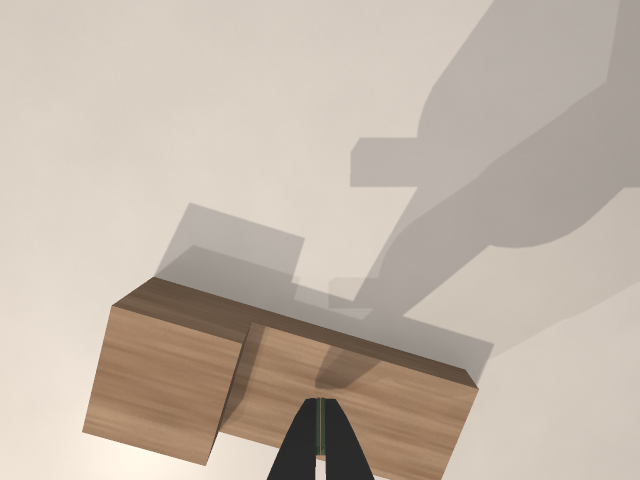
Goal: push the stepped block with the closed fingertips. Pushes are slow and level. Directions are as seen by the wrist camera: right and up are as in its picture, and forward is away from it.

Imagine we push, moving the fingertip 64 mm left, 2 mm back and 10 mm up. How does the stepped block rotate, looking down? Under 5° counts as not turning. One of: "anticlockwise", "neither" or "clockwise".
neither

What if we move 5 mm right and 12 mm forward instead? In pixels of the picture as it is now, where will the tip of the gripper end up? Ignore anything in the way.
[331, 392]
